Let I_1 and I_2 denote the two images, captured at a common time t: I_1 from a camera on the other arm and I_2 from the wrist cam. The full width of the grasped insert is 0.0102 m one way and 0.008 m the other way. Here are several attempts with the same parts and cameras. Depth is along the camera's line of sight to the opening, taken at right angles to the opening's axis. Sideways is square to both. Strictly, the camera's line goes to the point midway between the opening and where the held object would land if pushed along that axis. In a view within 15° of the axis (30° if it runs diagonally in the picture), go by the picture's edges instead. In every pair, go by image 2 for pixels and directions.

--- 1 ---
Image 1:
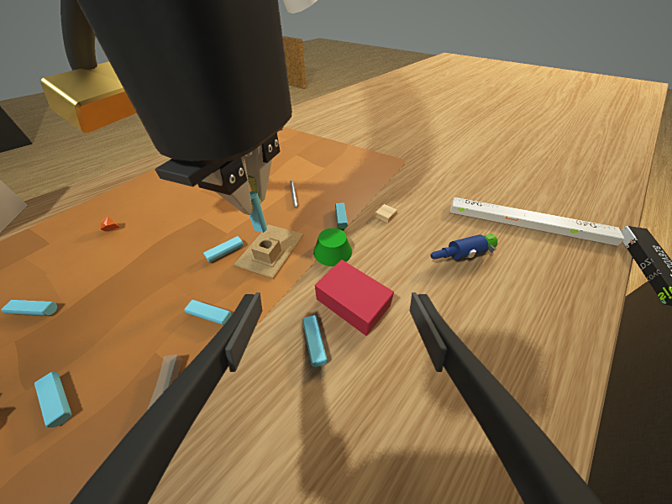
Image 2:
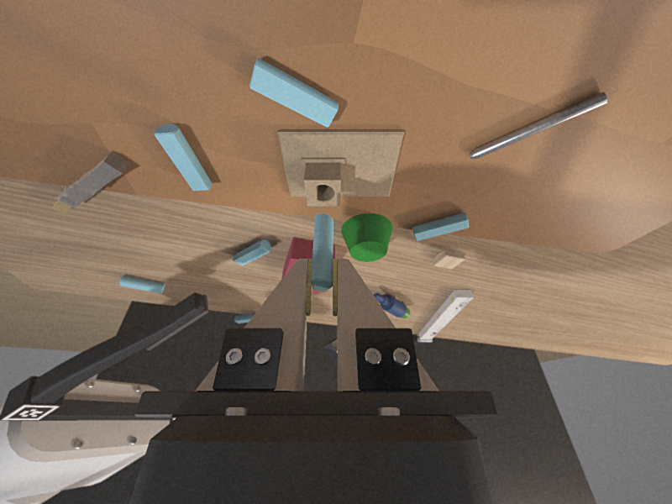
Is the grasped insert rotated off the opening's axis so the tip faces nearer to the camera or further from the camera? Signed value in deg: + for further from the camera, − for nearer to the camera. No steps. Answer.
0
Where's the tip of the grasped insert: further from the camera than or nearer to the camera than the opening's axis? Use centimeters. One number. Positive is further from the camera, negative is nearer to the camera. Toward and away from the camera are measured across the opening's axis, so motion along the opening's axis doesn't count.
0.00
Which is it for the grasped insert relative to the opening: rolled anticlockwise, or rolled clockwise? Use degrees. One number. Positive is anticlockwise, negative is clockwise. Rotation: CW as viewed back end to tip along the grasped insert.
0
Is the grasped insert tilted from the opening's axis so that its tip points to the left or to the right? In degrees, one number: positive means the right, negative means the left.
0
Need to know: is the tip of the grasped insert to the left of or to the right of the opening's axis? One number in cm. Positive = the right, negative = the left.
0.00
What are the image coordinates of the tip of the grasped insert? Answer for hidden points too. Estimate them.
(322, 220)
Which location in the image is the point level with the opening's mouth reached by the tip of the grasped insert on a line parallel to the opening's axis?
(323, 193)
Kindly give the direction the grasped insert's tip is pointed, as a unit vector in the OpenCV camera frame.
[0.00, -0.83, 0.55]

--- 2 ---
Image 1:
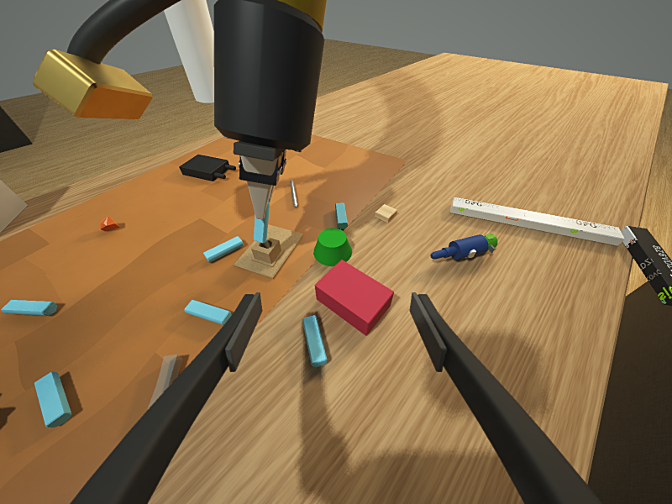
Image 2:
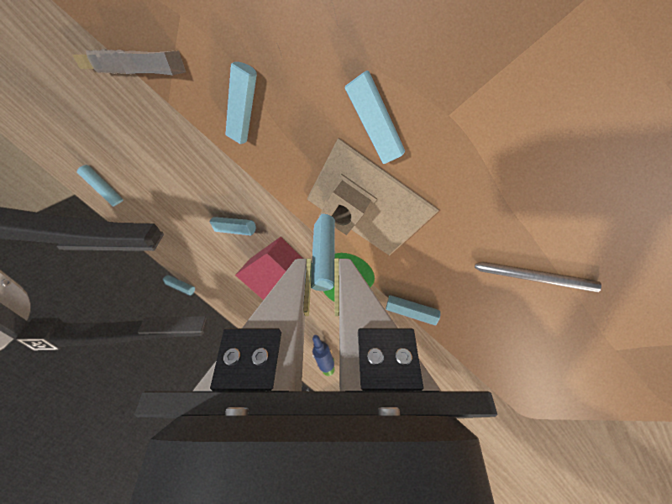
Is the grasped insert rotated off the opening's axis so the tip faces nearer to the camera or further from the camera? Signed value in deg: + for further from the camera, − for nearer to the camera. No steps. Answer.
-3
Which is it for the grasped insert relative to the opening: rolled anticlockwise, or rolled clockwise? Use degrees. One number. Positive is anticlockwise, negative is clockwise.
-1
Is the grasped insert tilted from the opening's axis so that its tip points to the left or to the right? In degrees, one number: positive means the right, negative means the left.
-25
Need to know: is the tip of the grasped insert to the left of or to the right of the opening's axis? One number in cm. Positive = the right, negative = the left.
-0.49
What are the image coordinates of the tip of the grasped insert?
(323, 220)
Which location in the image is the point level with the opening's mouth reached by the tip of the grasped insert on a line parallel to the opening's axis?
(331, 209)
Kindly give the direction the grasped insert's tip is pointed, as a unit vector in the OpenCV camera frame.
[0.00, -0.83, 0.55]

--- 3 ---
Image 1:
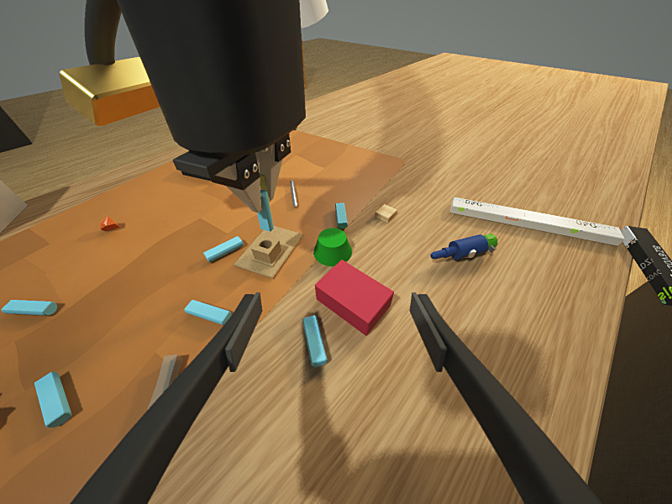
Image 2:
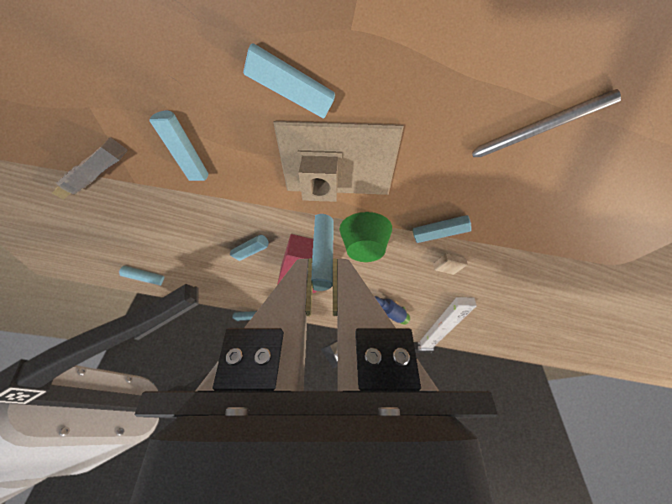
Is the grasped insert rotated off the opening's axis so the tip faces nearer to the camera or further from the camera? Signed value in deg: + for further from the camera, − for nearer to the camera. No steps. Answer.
-1
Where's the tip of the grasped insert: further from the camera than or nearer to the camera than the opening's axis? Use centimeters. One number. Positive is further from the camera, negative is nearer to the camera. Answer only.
+0.37
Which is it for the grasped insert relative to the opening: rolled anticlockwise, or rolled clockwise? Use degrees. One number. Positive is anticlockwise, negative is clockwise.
0
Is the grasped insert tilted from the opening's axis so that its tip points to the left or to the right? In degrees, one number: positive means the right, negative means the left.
-3
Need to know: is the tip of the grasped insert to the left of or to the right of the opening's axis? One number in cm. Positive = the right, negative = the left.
+0.35
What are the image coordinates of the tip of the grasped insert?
(322, 220)
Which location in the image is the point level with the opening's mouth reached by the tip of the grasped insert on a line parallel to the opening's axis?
(325, 194)
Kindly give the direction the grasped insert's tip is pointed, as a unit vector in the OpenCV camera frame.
[0.00, -0.83, 0.55]

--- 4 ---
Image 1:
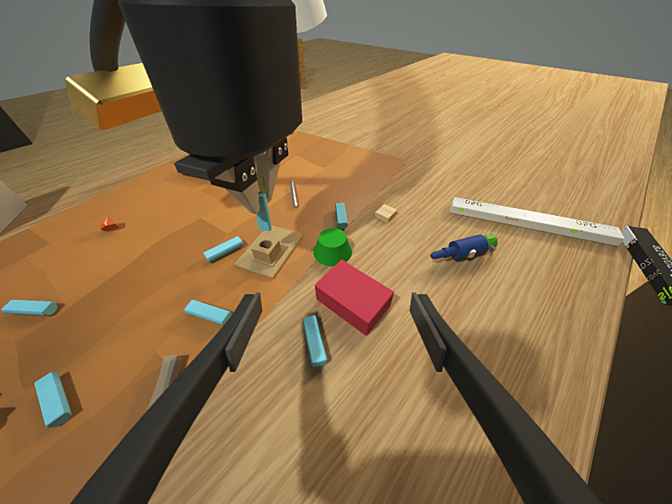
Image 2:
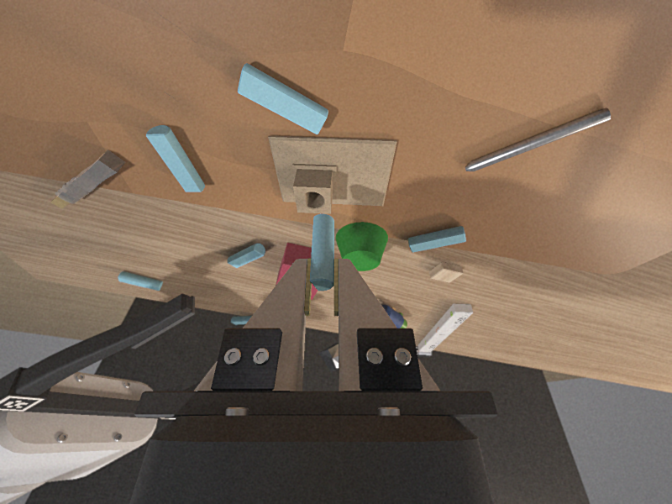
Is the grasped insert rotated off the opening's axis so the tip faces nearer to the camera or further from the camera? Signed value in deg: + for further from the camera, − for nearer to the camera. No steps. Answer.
0
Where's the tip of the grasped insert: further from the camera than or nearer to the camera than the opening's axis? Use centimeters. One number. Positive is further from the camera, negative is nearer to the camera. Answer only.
-0.12
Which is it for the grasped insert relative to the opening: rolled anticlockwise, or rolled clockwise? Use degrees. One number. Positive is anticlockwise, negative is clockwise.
+17
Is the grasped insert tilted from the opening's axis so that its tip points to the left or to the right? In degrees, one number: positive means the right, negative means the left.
-4
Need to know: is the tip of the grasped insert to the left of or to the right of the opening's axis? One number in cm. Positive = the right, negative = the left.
+0.58
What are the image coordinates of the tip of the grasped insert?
(323, 220)
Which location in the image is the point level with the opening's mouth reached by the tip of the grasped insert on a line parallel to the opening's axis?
(325, 201)
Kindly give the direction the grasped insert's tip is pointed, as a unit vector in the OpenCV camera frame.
[0.00, -0.83, 0.55]

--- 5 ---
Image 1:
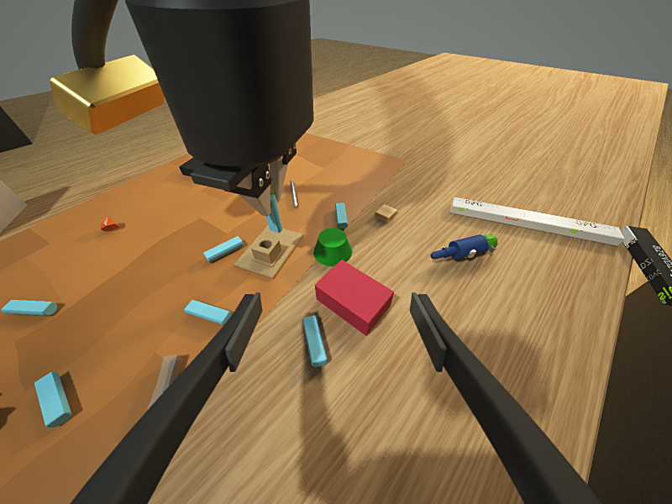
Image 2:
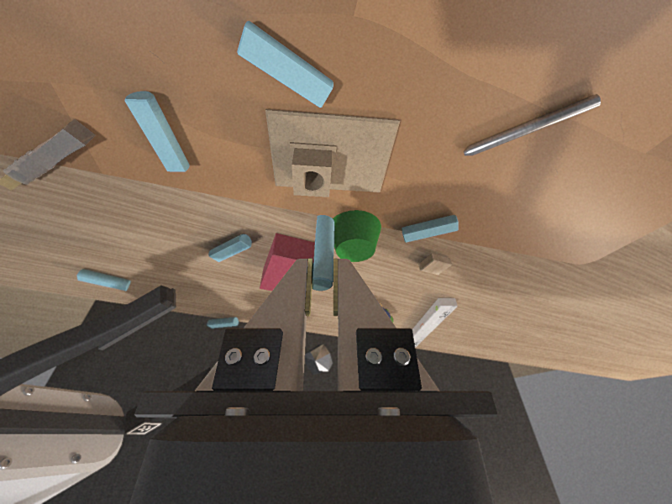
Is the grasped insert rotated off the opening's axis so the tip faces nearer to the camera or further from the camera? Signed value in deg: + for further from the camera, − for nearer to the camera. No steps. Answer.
0
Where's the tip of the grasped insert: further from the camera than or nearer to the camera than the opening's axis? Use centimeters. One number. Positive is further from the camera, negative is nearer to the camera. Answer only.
+1.01
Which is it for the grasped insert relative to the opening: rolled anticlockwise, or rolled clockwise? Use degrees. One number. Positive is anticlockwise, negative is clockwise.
-3
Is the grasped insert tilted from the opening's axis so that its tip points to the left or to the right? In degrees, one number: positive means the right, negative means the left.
+1
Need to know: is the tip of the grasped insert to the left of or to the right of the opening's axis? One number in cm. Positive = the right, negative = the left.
+0.62
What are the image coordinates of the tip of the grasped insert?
(323, 222)
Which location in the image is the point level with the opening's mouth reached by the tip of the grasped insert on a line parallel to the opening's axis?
(323, 199)
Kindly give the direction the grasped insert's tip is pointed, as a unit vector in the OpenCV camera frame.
[0.01, -0.81, 0.59]

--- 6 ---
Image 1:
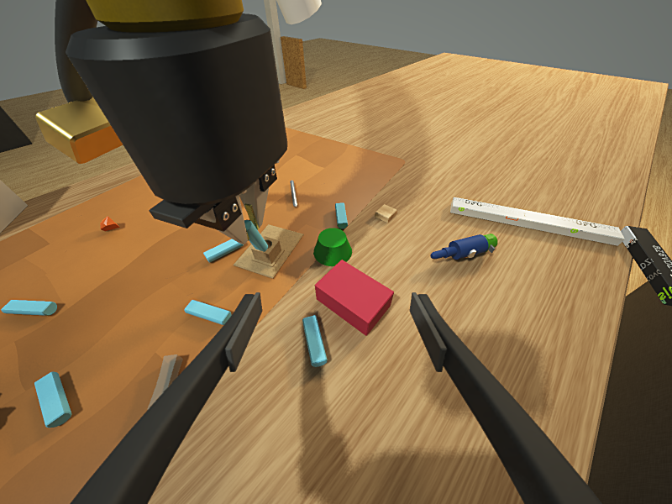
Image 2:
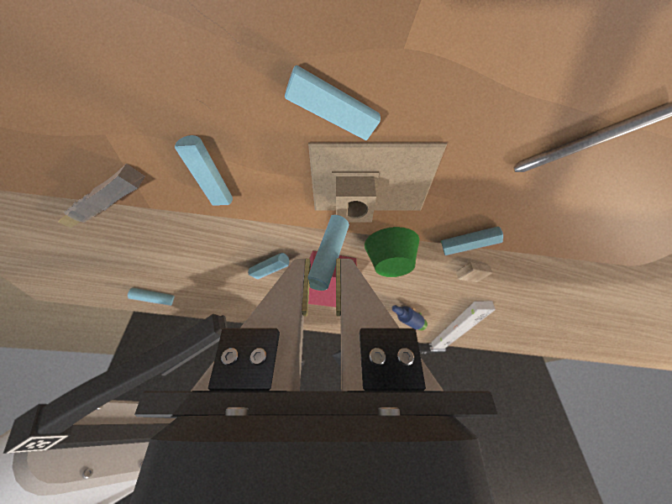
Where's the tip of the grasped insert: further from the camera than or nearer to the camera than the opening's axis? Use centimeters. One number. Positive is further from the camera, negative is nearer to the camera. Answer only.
+0.24
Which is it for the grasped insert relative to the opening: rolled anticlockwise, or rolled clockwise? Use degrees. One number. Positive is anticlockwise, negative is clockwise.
0
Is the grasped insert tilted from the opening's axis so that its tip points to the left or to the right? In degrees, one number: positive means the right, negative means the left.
+16
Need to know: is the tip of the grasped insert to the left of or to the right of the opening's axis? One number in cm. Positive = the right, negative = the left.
-0.77
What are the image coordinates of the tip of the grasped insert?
(338, 221)
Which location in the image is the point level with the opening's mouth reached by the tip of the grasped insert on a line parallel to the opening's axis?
(338, 214)
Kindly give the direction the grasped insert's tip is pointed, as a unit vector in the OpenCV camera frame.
[0.27, -0.80, 0.53]
